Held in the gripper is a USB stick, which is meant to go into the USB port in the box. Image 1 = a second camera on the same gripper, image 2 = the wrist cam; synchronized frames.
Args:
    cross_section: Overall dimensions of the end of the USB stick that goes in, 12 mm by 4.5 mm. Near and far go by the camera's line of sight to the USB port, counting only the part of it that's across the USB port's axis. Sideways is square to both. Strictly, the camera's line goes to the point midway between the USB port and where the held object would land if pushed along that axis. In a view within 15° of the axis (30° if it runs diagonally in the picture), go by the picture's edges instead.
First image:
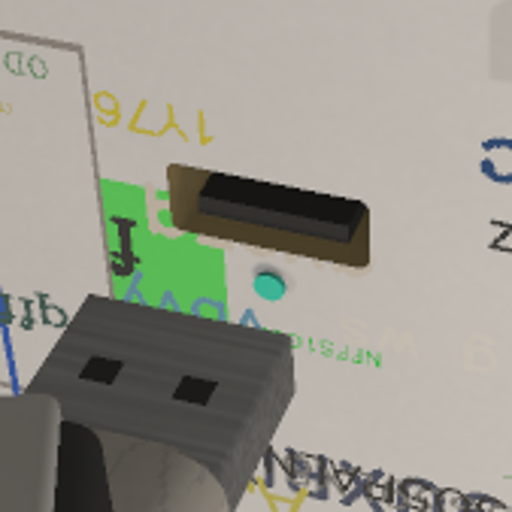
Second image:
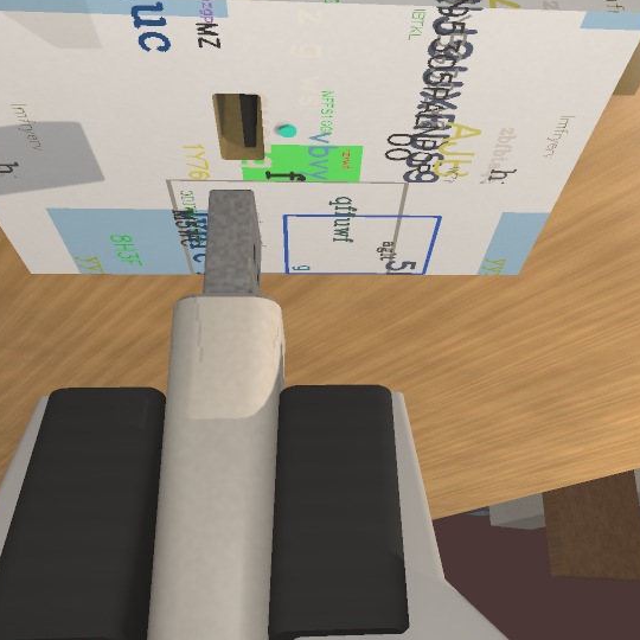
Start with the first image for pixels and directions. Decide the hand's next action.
It's lined up and straight, so slide it straight in.
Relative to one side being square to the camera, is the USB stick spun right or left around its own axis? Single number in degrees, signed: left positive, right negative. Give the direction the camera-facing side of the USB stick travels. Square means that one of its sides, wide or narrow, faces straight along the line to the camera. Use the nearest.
26.5
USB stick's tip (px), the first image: (192, 341)
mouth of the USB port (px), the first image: (267, 216)
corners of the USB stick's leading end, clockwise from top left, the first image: (88, 290), (293, 332), (297, 393), (98, 350)
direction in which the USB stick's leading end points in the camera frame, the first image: [0.33, -0.65, 0.69]
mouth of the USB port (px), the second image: (239, 128)
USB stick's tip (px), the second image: (236, 217)
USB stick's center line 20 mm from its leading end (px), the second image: (228, 395)
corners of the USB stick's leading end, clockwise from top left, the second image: (208, 188), (253, 188), (261, 243), (222, 243)
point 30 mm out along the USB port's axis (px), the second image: (230, 380)
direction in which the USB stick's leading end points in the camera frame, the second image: [-0.03, -0.91, 0.42]
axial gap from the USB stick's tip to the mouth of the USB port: 11 mm
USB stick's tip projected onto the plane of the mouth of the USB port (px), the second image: (240, 129)
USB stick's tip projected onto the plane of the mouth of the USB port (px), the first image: (264, 215)
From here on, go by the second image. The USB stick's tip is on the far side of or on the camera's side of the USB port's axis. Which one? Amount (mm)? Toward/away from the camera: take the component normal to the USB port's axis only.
0 mm
